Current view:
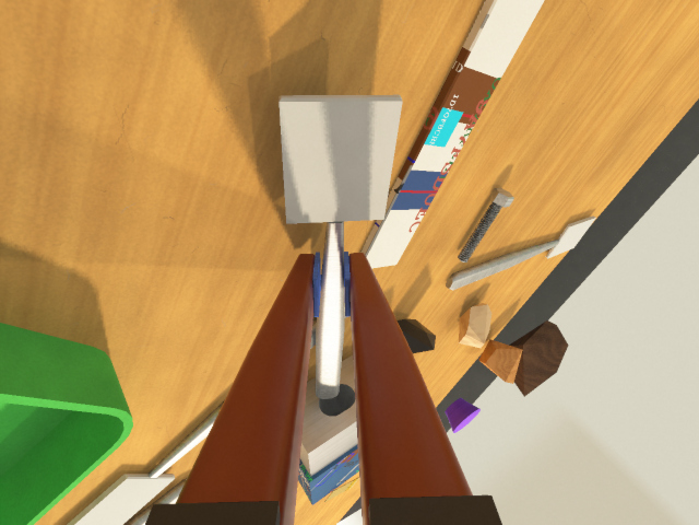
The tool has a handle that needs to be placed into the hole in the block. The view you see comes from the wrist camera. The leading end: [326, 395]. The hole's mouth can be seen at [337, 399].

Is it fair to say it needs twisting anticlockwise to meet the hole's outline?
Yes
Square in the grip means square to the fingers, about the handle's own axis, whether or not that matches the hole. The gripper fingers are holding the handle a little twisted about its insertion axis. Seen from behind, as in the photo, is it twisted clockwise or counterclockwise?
Counterclockwise
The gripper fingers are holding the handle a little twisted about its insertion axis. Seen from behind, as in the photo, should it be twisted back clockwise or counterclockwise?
Clockwise
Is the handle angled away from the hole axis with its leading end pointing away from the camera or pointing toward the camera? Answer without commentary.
toward
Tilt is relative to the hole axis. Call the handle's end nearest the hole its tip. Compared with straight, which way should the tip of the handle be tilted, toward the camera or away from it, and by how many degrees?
Away from the camera, 2°
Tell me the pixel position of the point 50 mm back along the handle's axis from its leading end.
[329, 341]
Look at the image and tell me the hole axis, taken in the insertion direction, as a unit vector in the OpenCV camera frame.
[-0.03, 0.66, 0.75]
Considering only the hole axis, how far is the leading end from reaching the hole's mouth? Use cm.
0.22 cm
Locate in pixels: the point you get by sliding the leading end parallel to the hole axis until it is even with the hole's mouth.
[326, 397]
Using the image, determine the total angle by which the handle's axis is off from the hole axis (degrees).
2°
